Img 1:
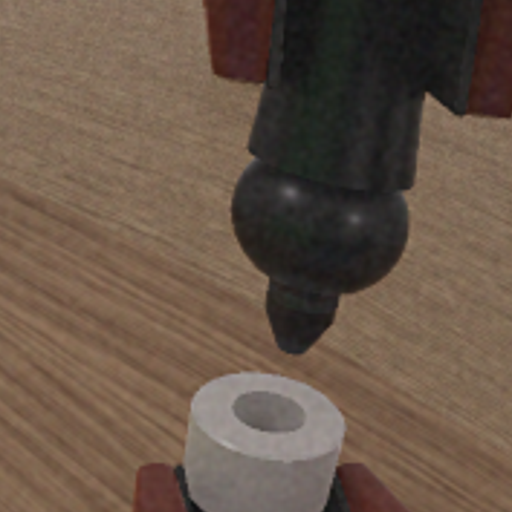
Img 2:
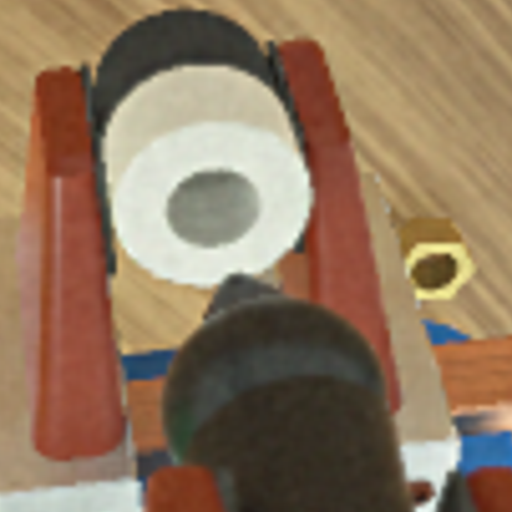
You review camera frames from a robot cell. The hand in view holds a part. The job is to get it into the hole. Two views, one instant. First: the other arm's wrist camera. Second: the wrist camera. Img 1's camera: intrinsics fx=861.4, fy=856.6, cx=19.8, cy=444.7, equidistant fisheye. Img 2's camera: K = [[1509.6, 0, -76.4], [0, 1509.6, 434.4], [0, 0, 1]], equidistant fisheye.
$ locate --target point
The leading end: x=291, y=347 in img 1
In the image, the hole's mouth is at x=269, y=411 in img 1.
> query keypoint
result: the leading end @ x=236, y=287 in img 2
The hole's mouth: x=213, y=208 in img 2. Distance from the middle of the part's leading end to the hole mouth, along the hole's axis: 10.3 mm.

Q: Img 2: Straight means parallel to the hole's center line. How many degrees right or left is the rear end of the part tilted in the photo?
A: 3° right.
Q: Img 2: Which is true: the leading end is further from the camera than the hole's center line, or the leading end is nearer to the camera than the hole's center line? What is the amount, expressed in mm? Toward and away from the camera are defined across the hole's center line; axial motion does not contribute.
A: further, 1.9 mm
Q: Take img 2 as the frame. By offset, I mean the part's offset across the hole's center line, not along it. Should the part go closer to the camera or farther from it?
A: Closer
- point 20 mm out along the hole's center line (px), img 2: x=245, y=340
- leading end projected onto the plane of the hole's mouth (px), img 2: x=220, y=223
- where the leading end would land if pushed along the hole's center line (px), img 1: x=277, y=419
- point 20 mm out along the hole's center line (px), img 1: x=294, y=264
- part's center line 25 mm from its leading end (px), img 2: x=296, y=477
